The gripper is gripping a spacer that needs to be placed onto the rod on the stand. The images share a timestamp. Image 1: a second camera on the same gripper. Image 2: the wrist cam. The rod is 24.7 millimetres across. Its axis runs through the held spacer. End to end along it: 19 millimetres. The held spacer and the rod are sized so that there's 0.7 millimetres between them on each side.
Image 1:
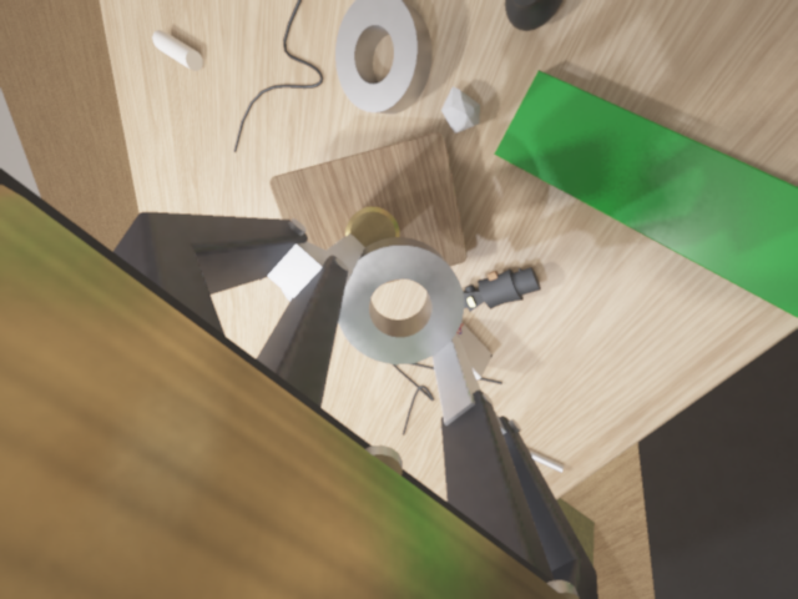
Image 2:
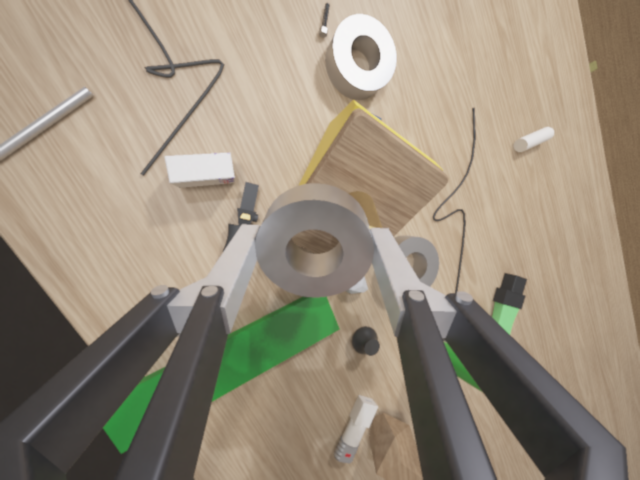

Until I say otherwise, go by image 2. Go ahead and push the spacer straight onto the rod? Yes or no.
No. Tilt the spacer's rear end 5° farther from the camera, pivoting on its leading end. Move the spacer 2.48 cm right and 1.52 cm farther from the camera. Then slide it straight on.

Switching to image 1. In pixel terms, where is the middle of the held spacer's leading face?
(398, 293)

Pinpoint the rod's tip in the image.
(372, 235)

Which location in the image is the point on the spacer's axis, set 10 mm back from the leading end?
(399, 301)

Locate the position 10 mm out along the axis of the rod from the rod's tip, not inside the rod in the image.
(373, 237)

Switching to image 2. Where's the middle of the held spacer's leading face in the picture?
(315, 233)

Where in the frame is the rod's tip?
(364, 246)

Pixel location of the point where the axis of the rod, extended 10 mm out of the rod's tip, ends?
(367, 258)

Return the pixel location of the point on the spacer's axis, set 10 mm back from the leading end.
(315, 243)

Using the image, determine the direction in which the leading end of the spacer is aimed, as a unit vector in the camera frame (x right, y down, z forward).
[0.03, -0.54, 0.84]

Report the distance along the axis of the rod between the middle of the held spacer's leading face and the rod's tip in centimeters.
0.37 cm

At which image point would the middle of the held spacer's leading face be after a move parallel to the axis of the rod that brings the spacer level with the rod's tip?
(316, 229)

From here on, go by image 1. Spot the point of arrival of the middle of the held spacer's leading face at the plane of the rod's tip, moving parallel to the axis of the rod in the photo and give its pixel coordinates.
(398, 291)

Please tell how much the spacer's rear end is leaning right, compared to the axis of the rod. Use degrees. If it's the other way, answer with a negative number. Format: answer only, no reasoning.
-2

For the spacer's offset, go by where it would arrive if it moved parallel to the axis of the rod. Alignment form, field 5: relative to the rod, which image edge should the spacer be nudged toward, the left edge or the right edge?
Left edge

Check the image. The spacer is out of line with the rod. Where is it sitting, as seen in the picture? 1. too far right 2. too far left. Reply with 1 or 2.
1

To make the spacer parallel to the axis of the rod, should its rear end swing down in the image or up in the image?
up

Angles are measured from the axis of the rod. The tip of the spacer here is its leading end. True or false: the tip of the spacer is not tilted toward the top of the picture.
False
